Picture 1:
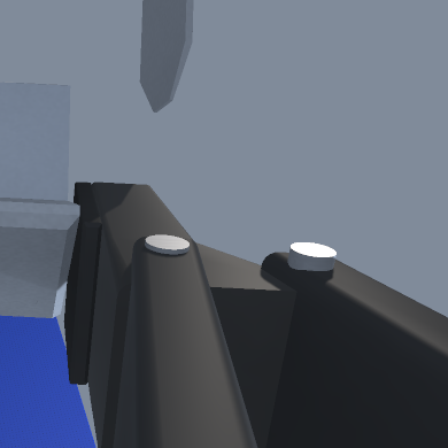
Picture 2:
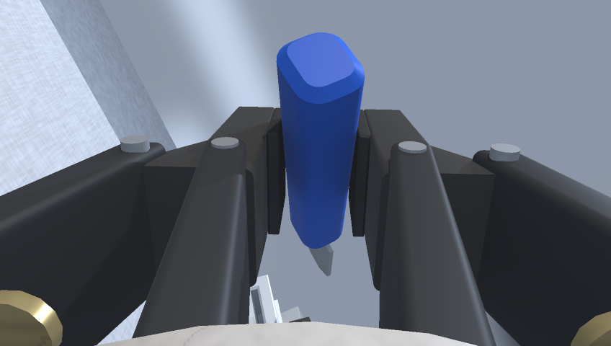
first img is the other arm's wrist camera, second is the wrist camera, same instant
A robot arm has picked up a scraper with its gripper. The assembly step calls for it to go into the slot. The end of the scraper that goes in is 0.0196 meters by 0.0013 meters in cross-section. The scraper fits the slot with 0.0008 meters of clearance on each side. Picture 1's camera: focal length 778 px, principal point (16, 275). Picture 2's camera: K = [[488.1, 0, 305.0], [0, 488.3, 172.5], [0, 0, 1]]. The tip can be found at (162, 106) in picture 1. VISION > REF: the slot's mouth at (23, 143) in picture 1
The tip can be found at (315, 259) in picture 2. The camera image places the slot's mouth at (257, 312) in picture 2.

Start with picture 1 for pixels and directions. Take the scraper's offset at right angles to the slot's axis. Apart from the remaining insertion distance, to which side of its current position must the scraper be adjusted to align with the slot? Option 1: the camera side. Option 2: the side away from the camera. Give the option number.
1
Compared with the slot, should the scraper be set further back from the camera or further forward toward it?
Further forward
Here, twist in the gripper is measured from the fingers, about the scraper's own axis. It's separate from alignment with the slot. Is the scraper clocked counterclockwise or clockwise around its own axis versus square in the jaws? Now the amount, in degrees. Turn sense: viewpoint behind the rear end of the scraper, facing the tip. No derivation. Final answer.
counterclockwise, 29 degrees
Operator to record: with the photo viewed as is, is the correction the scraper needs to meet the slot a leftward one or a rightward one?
Leftward
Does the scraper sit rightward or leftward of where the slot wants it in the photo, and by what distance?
Rightward, 23.6 mm
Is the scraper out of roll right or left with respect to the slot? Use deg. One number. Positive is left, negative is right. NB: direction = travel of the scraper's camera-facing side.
-13
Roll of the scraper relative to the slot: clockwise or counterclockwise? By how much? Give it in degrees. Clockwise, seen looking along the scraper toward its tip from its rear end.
counterclockwise, 13 degrees
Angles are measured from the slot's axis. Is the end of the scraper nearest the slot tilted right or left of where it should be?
left
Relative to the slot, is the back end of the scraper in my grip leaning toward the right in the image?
Yes
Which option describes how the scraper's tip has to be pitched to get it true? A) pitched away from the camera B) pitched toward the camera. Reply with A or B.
B
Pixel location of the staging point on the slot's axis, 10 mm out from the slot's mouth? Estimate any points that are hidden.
(25, 93)
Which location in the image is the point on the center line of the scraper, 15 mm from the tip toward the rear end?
(165, 26)
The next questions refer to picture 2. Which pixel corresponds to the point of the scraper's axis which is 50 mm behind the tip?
(316, 197)
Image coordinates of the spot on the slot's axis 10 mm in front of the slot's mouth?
(253, 297)
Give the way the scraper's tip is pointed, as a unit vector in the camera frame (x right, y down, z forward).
[0.01, 0.49, 0.87]
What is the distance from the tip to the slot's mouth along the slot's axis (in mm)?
13.9 mm
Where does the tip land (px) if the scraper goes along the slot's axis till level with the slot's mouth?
(318, 281)
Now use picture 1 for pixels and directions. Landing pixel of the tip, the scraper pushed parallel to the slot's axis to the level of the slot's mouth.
(165, 173)
